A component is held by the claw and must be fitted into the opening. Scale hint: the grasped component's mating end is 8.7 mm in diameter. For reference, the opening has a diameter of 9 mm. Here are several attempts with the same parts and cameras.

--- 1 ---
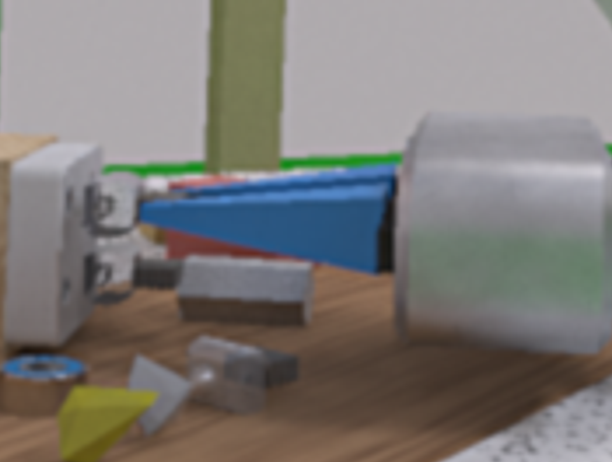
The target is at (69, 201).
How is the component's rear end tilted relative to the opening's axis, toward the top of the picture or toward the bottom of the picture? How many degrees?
0°
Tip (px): (68, 202)
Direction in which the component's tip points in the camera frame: [-1.00, -0.03, 0.03]
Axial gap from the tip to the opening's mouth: 1 mm

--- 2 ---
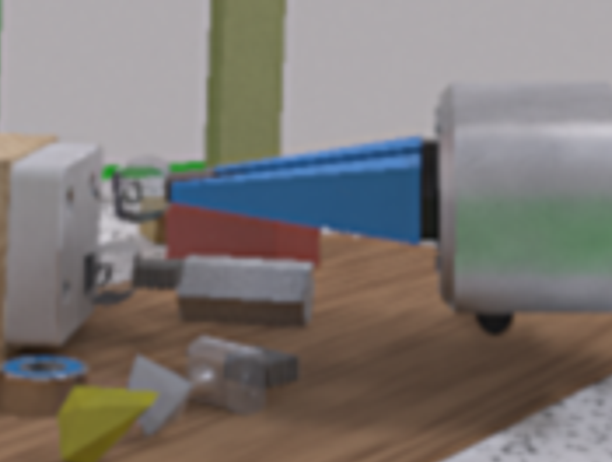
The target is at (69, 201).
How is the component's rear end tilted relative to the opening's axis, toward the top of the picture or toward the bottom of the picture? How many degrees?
7° up
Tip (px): (96, 192)
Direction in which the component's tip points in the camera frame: [-1.00, 0.07, -0.02]
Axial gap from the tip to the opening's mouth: 11 mm
